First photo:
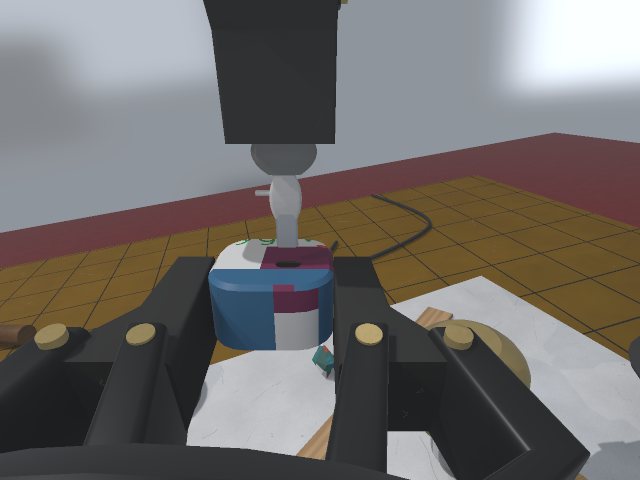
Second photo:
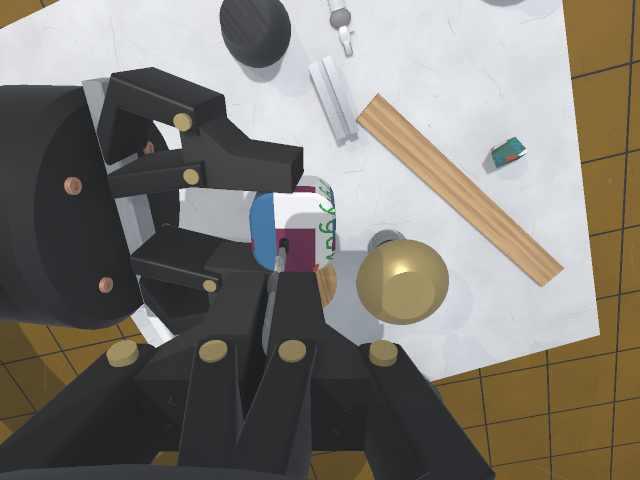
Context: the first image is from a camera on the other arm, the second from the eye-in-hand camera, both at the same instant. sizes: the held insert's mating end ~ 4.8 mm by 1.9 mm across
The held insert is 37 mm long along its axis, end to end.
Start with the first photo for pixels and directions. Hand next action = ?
It's lined up and straight, so guide it straight in.
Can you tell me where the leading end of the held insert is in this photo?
x=287, y=246
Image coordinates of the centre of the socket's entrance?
x=288, y=264
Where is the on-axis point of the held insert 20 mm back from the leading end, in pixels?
x=283, y=155
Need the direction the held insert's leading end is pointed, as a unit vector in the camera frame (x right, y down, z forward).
[0.00, 0.92, 0.39]
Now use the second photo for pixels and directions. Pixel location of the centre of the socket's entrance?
x=284, y=246
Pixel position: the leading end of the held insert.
x=282, y=253
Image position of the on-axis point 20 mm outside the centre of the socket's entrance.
x=278, y=283
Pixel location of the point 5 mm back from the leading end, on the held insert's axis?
x=281, y=262
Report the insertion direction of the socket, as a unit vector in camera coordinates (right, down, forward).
[0.00, -0.48, 0.88]
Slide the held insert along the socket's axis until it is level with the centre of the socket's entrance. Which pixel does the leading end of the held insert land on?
x=284, y=246
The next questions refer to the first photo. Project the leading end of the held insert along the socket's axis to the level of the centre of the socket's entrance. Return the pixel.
x=288, y=264
